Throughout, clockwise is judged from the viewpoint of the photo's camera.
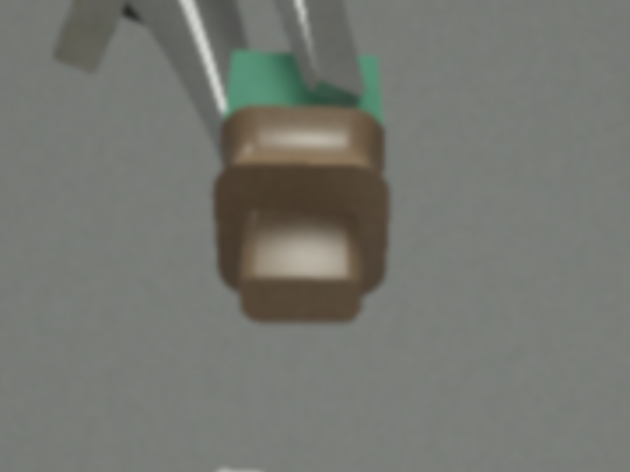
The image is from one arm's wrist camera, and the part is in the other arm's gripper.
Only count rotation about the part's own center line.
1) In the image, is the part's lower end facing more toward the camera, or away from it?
toward
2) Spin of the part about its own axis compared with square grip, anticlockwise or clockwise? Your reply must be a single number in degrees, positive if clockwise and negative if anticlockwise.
-28
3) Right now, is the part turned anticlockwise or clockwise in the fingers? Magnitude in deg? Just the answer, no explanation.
28° anticlockwise
